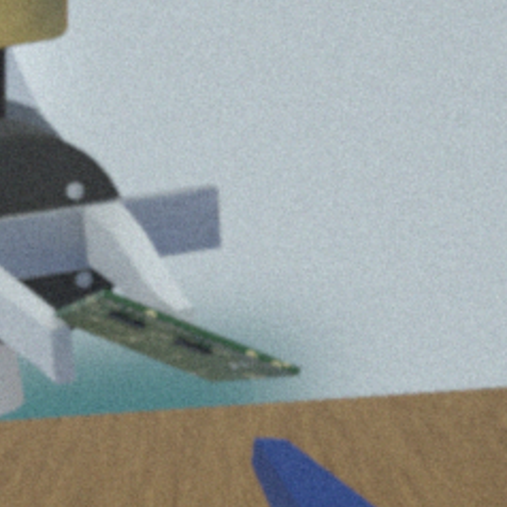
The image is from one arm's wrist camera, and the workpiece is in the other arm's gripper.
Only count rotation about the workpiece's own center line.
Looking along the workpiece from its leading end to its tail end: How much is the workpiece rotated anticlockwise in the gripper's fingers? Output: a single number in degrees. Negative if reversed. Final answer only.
-31
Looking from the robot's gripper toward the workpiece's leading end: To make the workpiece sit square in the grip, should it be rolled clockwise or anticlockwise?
Clockwise
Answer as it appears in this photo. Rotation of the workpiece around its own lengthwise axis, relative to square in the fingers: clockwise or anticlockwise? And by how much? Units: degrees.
31° clockwise
